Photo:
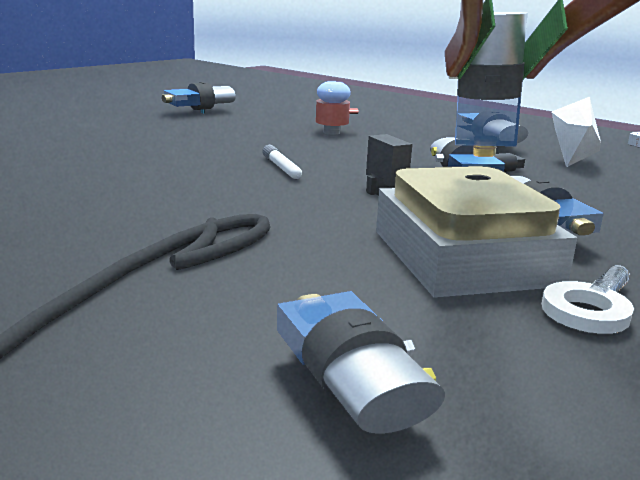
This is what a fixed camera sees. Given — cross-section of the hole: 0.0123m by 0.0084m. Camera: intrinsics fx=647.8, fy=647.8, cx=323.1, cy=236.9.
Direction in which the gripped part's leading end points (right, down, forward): [0.02, 0.92, 0.39]
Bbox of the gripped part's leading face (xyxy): [473, 153, 494, 157]

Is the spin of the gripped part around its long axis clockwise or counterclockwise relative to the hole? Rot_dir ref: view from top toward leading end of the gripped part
Clockwise
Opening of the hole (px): (477, 177)
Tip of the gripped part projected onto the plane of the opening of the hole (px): (480, 179)
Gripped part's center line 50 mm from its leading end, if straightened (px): (498, 50)
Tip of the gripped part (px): (484, 155)

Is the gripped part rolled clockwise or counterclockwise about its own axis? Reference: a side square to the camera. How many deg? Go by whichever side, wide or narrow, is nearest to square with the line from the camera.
Counterclockwise, 5 degrees

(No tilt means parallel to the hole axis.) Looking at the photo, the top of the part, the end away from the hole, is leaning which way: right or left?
left

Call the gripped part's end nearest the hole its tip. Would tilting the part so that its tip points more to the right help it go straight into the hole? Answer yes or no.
no
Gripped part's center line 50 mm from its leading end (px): (492, 50)
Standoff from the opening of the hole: 12.3 mm

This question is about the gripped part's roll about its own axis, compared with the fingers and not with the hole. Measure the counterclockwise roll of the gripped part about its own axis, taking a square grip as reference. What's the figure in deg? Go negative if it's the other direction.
-16
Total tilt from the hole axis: 4 degrees
